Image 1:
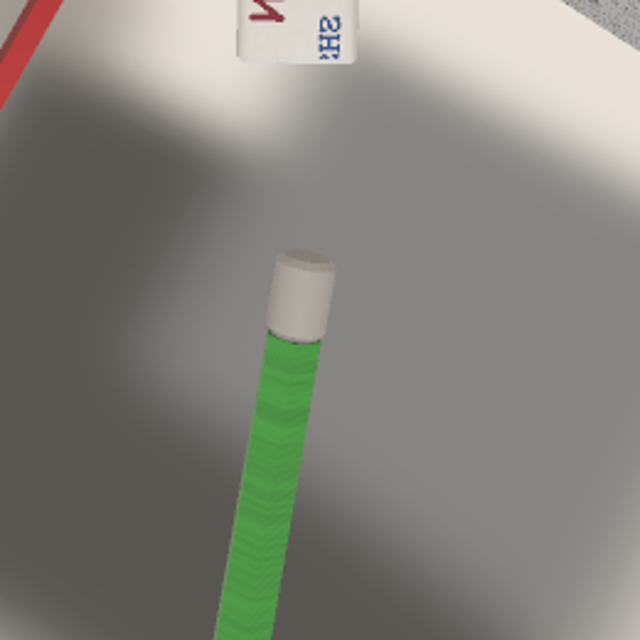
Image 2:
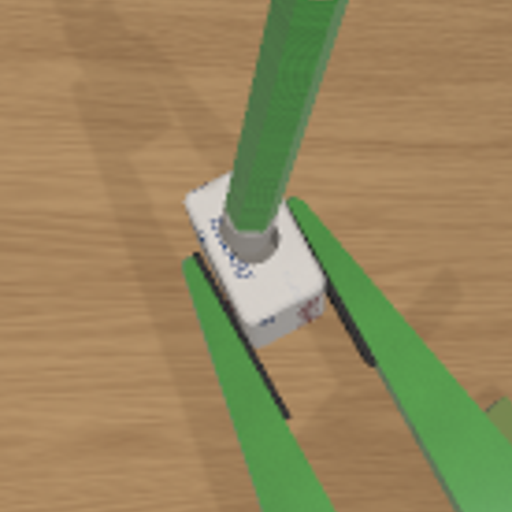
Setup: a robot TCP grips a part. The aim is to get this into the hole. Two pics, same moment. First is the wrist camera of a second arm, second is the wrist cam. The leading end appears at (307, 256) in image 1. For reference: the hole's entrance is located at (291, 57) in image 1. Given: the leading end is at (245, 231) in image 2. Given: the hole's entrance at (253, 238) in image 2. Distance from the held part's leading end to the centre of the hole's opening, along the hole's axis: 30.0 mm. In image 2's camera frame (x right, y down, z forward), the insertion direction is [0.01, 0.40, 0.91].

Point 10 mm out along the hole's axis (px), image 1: (290, 120)
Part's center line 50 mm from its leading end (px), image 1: (250, 591)
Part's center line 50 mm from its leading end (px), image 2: (275, 122)
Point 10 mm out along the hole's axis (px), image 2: (251, 225)
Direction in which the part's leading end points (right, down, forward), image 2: [-0.13, 0.46, 0.88]
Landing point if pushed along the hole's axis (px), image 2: (253, 268)
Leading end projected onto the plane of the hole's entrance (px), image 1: (311, 60)
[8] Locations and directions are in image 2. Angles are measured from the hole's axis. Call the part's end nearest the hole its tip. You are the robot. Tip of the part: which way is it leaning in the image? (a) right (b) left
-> b
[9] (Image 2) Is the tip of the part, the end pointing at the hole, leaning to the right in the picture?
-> No
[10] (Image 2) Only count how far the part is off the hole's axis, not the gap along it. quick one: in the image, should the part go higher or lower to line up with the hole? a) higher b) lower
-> a
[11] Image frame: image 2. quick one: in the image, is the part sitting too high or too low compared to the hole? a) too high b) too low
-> b
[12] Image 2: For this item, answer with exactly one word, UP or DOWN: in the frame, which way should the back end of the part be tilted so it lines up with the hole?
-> DOWN
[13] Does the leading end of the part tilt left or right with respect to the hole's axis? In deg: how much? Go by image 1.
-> Right, 9 deg
